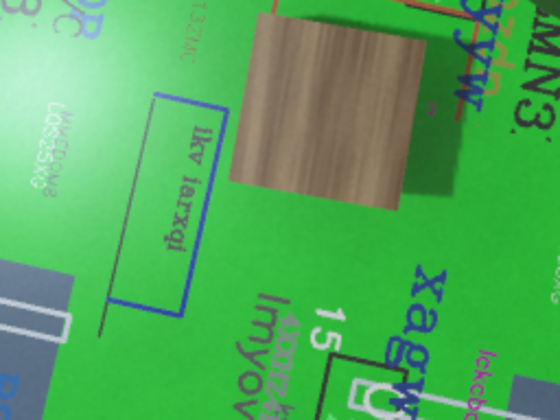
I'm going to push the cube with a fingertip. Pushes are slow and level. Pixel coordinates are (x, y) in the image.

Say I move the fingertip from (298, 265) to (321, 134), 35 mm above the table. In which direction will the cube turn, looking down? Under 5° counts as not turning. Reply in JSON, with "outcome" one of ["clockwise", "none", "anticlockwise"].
{"outcome": "none"}

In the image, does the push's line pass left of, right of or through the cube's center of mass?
Through it

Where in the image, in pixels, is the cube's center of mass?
(326, 108)
